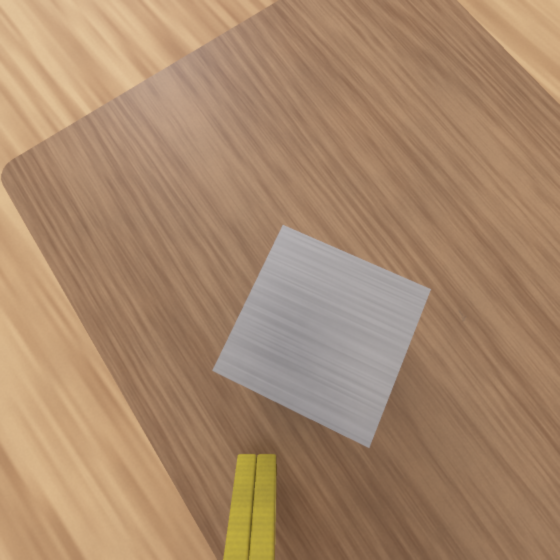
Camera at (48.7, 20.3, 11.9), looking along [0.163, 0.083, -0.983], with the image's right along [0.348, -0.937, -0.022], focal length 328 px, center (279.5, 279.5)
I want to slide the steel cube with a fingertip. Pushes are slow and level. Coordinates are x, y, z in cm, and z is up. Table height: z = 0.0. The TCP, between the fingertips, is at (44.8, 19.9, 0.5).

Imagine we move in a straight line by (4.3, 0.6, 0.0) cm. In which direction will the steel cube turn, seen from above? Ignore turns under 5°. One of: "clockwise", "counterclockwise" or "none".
clockwise
